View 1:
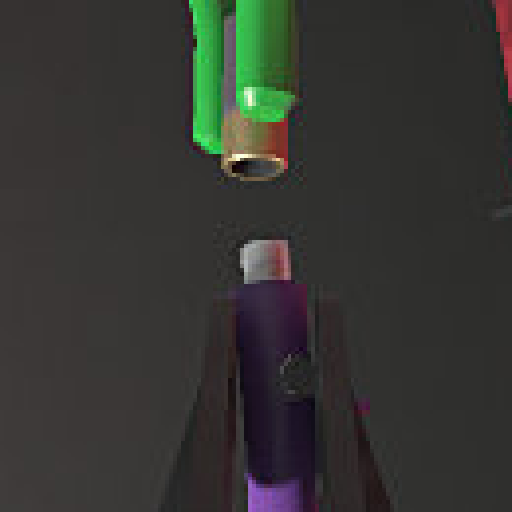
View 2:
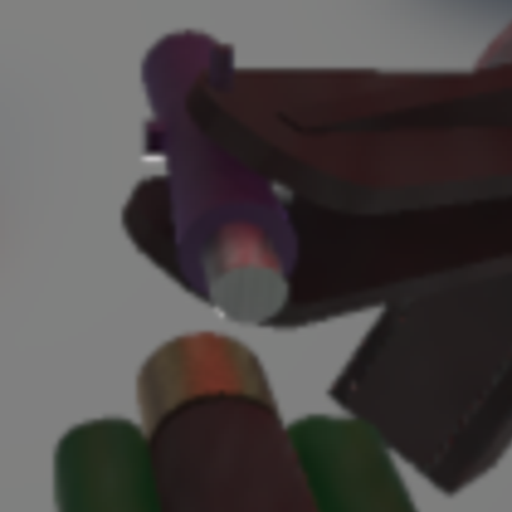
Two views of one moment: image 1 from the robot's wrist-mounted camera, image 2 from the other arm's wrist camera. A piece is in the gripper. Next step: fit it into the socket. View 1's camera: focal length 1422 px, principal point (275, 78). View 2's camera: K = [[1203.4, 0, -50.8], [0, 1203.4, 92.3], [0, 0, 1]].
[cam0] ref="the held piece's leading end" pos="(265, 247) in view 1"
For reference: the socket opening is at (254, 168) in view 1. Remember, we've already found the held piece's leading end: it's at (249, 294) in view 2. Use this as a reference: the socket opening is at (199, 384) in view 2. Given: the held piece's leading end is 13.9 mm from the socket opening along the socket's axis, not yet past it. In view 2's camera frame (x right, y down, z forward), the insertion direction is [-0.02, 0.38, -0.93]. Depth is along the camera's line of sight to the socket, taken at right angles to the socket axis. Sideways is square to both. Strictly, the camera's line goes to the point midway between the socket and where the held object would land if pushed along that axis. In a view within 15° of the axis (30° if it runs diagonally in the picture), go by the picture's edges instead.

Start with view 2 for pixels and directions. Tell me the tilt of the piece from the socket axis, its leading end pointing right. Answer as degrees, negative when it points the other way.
-3
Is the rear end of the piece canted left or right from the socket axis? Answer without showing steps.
Right
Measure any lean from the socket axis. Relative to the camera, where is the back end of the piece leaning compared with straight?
Toward the camera
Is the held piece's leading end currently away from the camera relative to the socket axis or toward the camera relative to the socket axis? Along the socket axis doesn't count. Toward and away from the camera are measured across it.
Away
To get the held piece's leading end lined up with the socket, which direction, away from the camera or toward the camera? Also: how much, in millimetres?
3 mm toward
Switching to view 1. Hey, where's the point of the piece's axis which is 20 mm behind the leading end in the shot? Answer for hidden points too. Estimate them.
(277, 396)
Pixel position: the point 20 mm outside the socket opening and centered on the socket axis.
(253, 306)
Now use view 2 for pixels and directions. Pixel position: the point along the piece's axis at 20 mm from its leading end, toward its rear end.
(214, 171)
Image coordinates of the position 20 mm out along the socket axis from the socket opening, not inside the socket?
(159, 244)
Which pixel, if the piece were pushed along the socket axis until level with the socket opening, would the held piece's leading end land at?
(291, 398)
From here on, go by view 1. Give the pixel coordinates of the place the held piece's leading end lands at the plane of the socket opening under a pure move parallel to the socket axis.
(265, 150)
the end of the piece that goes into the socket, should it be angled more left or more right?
right
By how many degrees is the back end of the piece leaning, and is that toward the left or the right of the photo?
5°, toward the right.
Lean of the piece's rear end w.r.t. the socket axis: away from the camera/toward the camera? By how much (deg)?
0 deg
